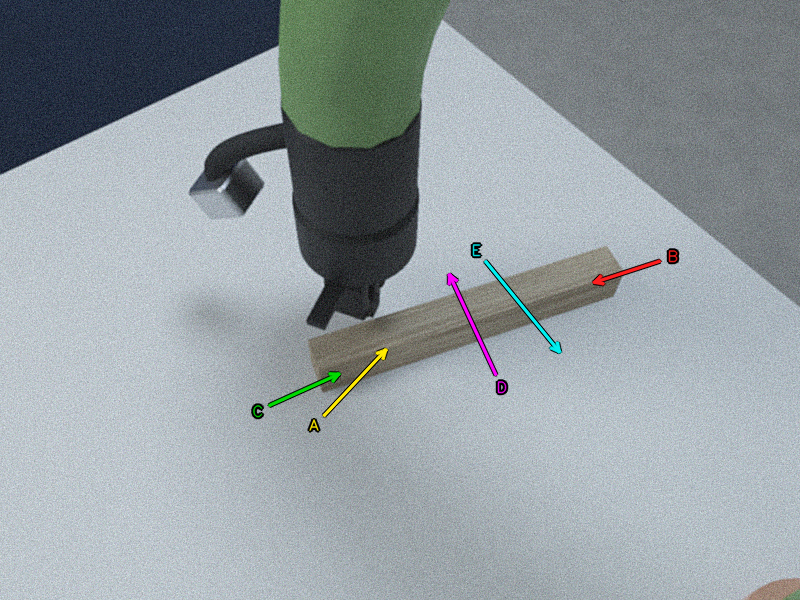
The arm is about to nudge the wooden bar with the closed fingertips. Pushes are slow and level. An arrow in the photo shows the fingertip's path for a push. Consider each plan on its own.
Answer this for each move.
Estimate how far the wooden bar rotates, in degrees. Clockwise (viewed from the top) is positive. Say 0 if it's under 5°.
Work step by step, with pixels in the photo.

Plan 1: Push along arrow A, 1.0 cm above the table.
Center of mass: [469, 316]
Path: [324, 415] to [385, 350]
Looking along the push, its line passes 3.1 cm left of the center of mass.
Pushing on the left turns it clockwise.
Answer: 14

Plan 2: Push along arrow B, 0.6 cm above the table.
Center of mass: [469, 316]
Path: [659, 261] to [594, 282]
Looking along the push, its line passes 0.1 cm right of the center of mass.
That leaves almost no lever to turn it.
Answer: 0
